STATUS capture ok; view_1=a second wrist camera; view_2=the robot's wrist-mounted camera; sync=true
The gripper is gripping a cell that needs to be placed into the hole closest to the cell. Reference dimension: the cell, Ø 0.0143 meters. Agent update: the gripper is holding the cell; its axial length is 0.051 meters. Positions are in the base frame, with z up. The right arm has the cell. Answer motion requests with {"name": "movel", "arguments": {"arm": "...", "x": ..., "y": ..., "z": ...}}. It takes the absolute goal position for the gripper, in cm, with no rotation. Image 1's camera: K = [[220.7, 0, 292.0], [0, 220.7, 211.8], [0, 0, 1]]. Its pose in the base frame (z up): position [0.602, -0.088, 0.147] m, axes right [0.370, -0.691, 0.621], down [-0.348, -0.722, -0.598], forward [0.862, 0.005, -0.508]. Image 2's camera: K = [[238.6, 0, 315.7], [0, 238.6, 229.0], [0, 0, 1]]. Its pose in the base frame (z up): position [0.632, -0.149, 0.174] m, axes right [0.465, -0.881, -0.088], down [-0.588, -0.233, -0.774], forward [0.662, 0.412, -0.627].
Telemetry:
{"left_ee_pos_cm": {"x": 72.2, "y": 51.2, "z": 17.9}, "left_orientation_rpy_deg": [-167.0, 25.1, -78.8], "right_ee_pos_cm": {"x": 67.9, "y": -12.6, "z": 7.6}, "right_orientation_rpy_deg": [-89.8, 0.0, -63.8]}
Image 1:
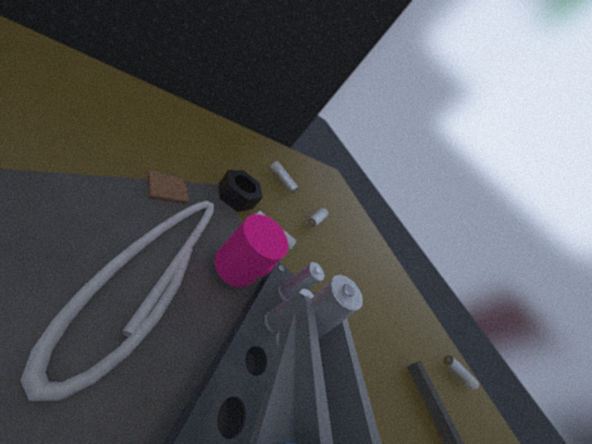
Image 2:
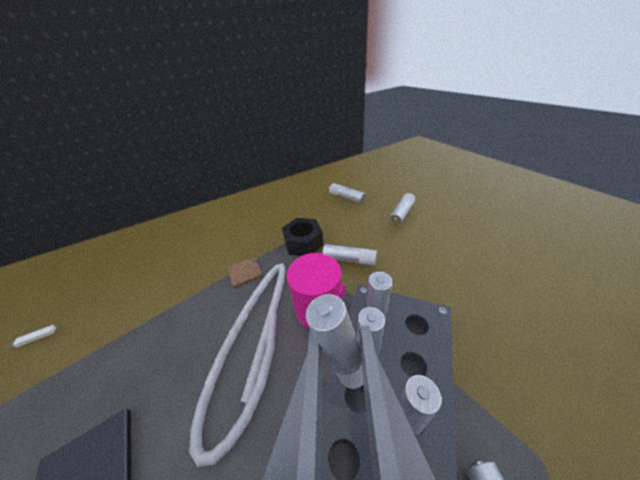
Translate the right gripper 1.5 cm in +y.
{"name": "movel", "arguments": {"arm": "right", "x": 67.9, "y": -11.1, "z": 7.6}}
